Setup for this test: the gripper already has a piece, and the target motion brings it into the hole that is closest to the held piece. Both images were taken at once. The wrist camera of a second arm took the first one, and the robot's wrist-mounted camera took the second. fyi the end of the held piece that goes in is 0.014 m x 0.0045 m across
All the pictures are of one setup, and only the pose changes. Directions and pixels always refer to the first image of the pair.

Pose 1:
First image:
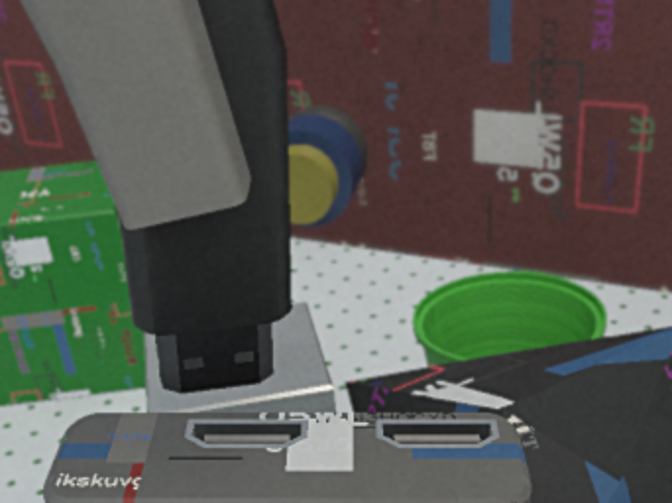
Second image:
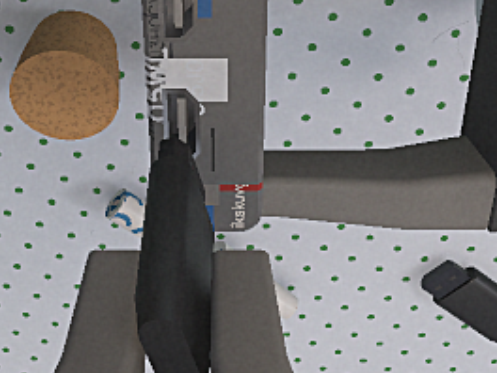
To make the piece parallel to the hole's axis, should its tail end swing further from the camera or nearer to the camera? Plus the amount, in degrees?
0°
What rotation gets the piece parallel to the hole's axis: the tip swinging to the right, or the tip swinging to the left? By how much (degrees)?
Right, 1°
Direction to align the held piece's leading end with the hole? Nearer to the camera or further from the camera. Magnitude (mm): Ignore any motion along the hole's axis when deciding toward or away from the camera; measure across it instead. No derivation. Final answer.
Further, 0.4 mm
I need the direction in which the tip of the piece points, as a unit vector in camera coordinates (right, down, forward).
[-0.01, 0.80, 0.59]
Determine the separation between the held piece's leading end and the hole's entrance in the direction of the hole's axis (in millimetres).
8.5 mm

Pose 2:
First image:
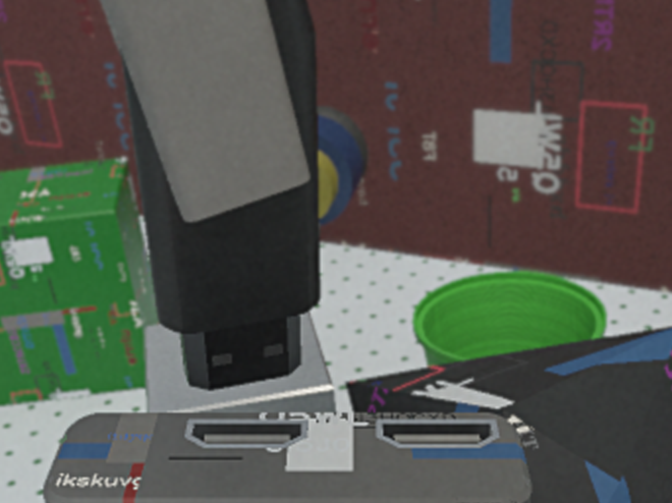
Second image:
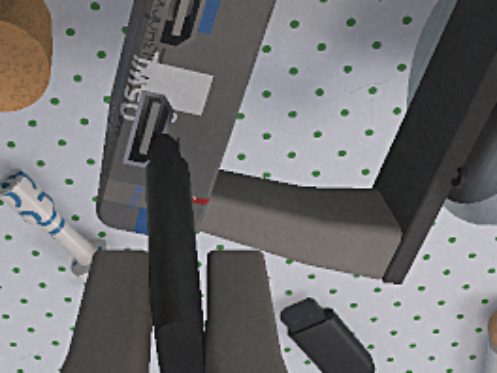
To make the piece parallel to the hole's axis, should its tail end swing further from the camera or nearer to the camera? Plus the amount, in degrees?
Further, 3°
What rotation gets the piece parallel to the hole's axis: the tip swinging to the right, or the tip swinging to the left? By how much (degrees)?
0°
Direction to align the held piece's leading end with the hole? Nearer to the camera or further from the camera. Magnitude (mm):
Further, 3.6 mm
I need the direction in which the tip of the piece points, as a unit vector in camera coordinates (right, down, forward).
[0.00, 0.77, 0.64]
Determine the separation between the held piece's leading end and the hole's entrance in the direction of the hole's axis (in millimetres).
11.1 mm

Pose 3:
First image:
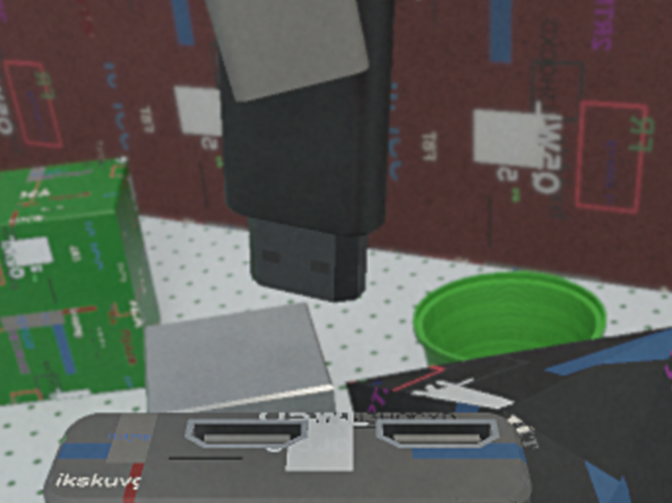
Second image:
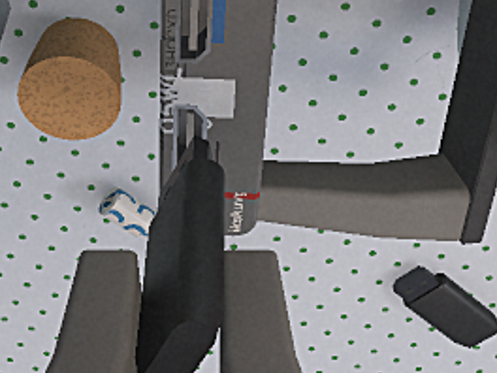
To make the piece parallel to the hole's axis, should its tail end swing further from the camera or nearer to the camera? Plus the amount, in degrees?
0°
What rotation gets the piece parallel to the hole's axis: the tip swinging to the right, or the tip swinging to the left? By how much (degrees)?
Right, 1°
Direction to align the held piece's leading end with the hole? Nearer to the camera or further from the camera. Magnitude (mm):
Further, 0.9 mm
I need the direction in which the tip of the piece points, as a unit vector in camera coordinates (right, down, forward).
[-0.02, 0.81, 0.59]
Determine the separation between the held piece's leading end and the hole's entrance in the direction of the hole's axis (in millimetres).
21.0 mm

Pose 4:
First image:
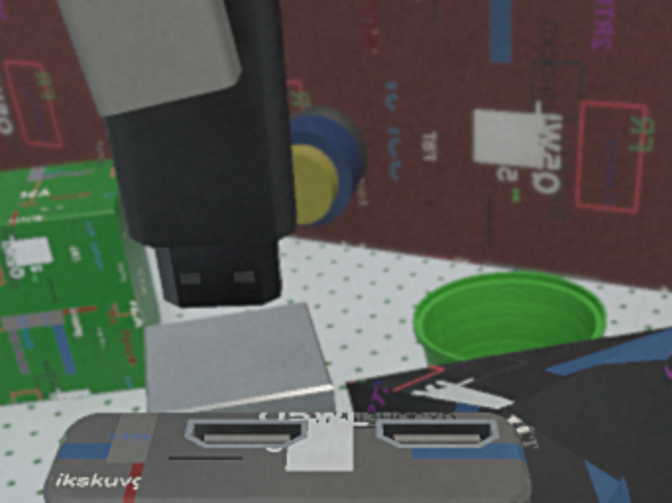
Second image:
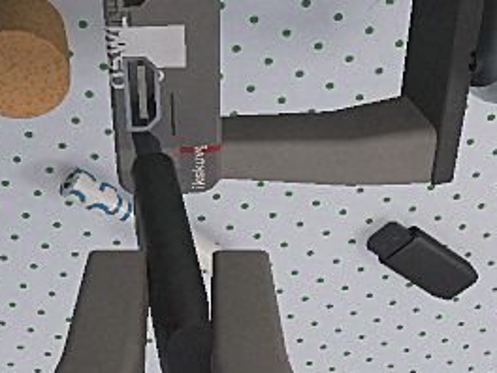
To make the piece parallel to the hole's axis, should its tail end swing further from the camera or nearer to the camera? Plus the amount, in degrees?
Further, 6°
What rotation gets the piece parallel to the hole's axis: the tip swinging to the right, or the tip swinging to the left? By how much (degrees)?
Left, 3°
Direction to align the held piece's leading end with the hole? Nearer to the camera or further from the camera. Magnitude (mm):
Further, 0.3 mm
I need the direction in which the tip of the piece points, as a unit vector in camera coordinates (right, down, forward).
[0.04, 0.73, 0.68]
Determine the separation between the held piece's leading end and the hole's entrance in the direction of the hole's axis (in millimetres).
19.8 mm

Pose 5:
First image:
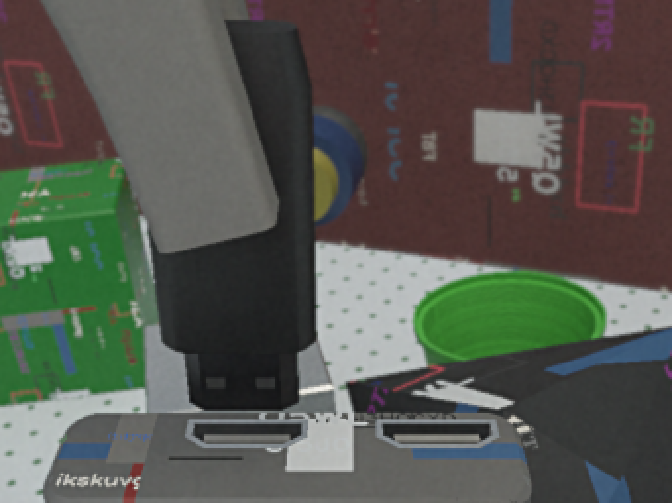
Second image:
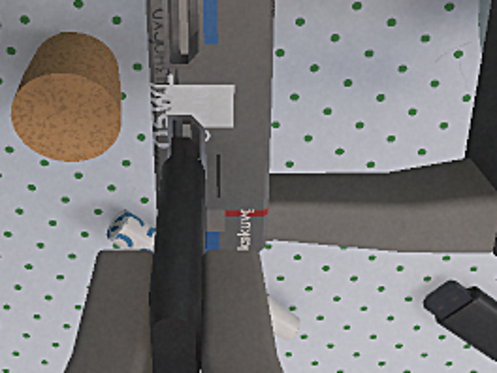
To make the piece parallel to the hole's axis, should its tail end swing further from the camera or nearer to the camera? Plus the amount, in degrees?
0°
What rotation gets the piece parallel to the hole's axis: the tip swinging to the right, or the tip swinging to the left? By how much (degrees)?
0°
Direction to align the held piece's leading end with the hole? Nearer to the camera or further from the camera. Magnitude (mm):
0.0 mm
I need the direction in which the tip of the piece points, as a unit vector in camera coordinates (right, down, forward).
[0.00, 0.81, 0.59]
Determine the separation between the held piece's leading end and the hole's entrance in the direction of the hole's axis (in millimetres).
4.8 mm

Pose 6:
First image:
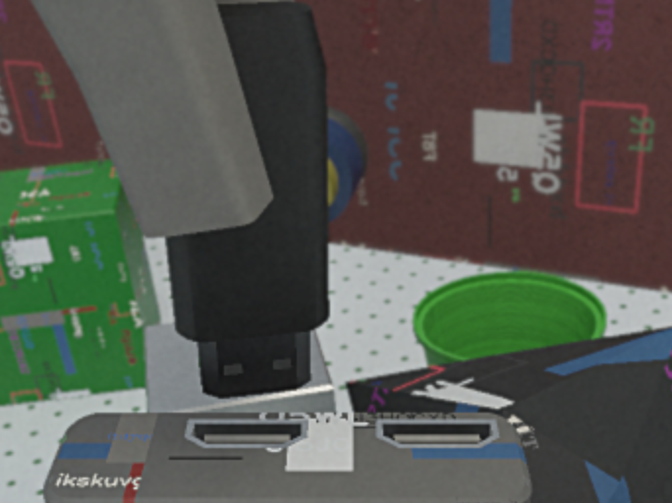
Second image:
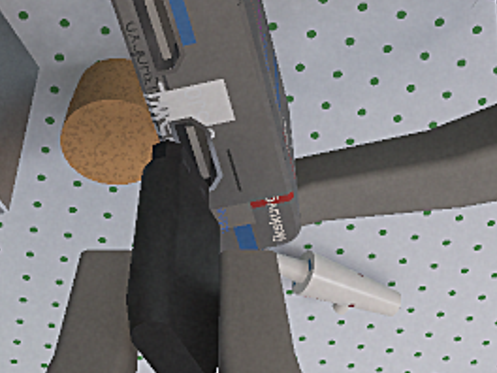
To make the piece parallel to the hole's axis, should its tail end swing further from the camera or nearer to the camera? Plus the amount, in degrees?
0°
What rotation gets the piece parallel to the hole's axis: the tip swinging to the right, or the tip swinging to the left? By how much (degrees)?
0°
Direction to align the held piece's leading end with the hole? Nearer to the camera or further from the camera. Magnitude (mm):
Nearer, 1.6 mm
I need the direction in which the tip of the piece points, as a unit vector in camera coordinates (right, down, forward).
[0.00, 0.81, 0.59]
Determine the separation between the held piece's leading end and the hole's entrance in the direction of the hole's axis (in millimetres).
6.0 mm
